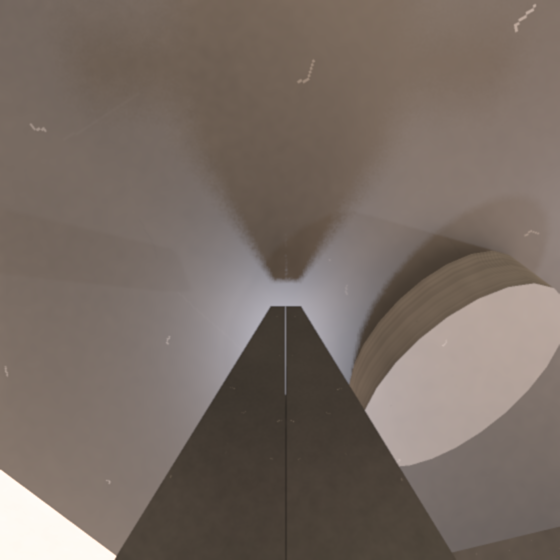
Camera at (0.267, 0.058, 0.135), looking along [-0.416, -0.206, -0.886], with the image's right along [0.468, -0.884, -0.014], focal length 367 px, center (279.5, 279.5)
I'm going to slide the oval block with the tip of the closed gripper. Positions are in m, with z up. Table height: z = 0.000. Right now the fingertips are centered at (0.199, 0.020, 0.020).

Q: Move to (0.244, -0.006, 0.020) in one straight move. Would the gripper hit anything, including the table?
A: No.

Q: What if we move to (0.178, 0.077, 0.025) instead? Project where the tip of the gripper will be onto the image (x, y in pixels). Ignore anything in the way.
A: (119, 307)

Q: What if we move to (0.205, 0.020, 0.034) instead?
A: (294, 330)
